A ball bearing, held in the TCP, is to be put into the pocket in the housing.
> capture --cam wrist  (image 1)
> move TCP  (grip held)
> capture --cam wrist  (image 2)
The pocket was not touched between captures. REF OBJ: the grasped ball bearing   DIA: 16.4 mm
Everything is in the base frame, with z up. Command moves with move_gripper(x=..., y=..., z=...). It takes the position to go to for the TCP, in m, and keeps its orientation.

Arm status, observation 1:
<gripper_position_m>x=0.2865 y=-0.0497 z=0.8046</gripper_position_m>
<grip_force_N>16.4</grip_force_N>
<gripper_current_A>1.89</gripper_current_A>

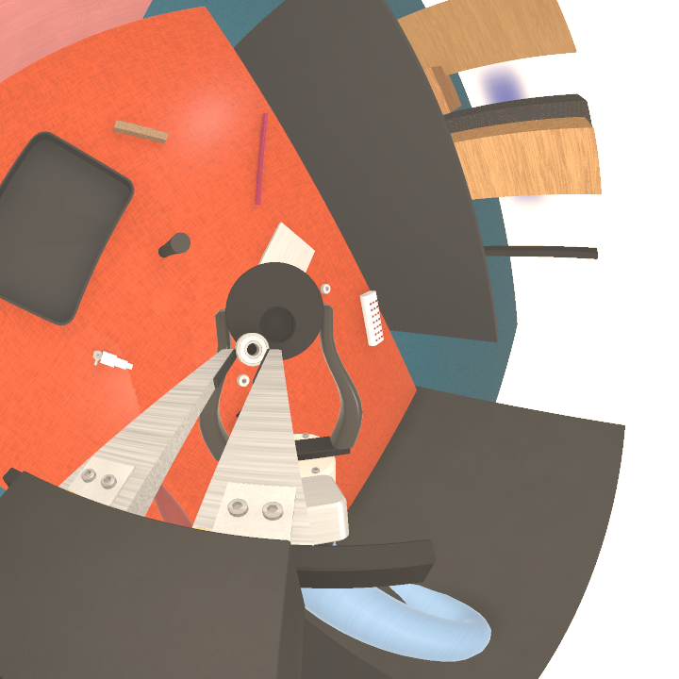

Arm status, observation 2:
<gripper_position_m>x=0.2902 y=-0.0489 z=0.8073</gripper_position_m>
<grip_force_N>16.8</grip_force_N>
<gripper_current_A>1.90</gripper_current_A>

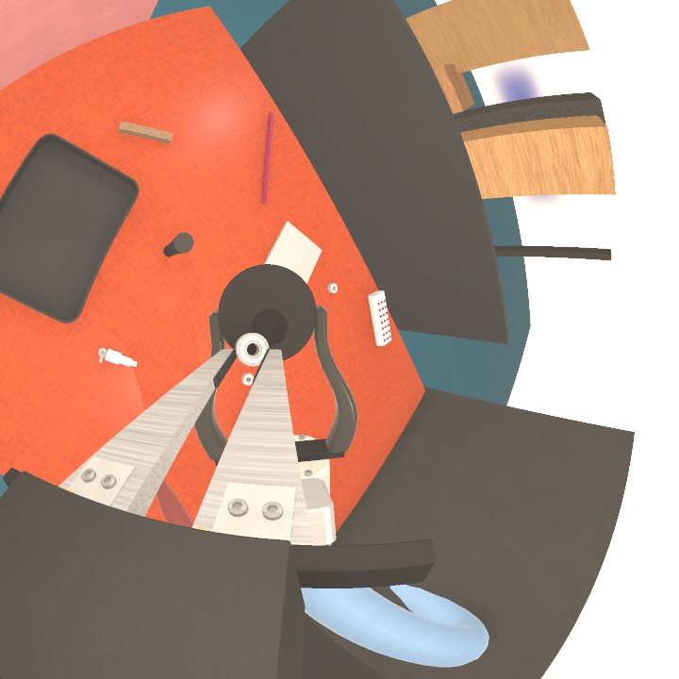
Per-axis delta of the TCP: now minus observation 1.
x=0.0037 y=0.0008 z=0.0027
